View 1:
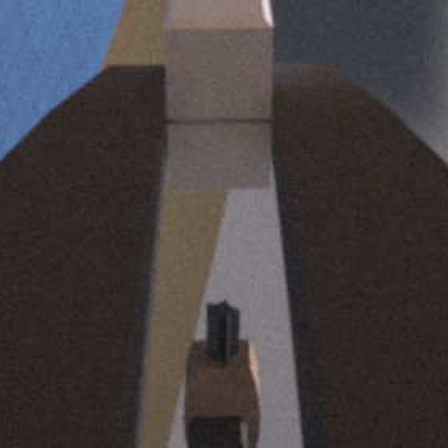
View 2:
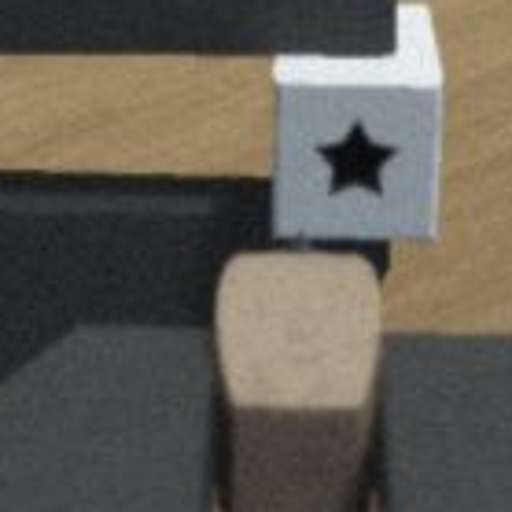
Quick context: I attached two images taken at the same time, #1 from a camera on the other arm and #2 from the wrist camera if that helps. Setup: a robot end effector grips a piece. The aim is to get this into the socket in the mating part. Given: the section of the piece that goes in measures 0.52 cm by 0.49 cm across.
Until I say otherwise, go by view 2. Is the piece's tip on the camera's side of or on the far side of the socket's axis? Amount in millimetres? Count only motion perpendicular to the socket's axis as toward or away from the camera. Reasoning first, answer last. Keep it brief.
View 2: tip at [299, 264], socket at [356, 161]
View 1: tip at [221, 308], socket at [219, 167]
Let g be the gap along the axis, d the offset away from view 2's camera, and s the offset to the right in view 2
s ≈ -4.3 mm
In view 2 it looks 6.8 mm out along the axis: 0.33 g + 0.94 d + 0.04 s = 6.8
In view 1 it looks 21.1 mm out along the axis: 0.87 g - 0.02 d - 0.48 s = 21.1
Solving: g = 21.9 mm, d = -0.3 mm
=> Camera's side, 0.3 mm
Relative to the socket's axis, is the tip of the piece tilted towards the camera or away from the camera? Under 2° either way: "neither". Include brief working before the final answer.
If it were straight, the piece would be seen about 22° from end-on
It's seen about 22° from end-on
Its back end leans 22 - 22 = 0°
=> neither
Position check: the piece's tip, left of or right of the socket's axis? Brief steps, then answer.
Tip at [299, 264], socket at [356, 161]
Gap along the axis ≈ 21.8 mm
Pushed straight in, it lands at [301, 160]
Its miss has a component of 54.5 px left
Scale that way ≈ 12.79 px/mm
Offset = 54.5 / 12.79 = 4.3 mm
=> Left
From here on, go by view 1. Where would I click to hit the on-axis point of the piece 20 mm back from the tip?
[221, 404]
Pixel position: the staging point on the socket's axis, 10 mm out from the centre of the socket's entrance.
[220, 227]
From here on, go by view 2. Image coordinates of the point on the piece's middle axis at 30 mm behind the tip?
[296, 470]
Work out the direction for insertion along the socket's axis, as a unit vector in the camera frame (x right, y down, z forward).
[0.01, -0.29, 0.96]
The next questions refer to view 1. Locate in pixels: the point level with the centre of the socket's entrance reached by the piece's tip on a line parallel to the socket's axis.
[220, 182]
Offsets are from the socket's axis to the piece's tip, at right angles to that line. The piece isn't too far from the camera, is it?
No, it isn't.
